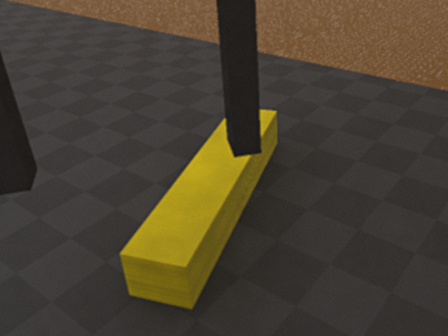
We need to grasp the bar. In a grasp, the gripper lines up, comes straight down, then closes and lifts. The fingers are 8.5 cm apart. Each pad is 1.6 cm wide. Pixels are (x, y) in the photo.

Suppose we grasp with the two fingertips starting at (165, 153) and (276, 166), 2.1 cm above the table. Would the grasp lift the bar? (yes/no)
yes
